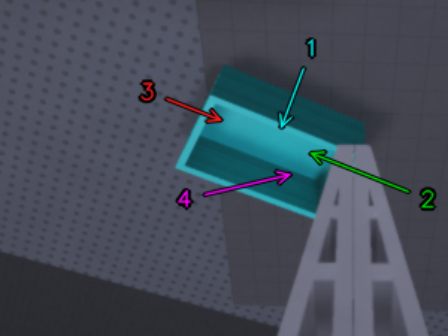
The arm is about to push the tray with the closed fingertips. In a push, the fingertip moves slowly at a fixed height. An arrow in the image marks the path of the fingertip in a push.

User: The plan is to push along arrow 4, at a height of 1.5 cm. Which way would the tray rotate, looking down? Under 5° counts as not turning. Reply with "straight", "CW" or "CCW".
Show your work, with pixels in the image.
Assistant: The push goes from (204, 194) to (289, 174).
In the image, it goes mostly right.
The center of mass is at (274, 140). Projected to the push's height, it's at (273, 145).
The push's line passes below the center of mass.
Pushing right, below the center of mass, turns it counterclockwise.
Answer: CCW
